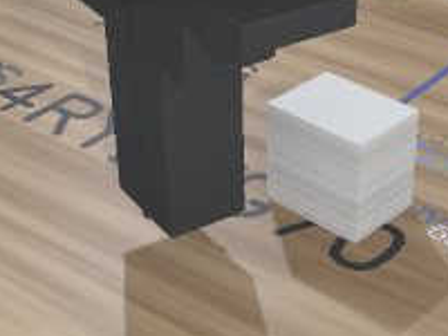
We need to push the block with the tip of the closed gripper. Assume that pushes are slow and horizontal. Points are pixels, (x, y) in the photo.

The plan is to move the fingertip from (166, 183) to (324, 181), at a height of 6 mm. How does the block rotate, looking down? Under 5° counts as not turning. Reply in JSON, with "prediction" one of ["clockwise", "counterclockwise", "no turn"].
{"prediction": "clockwise"}
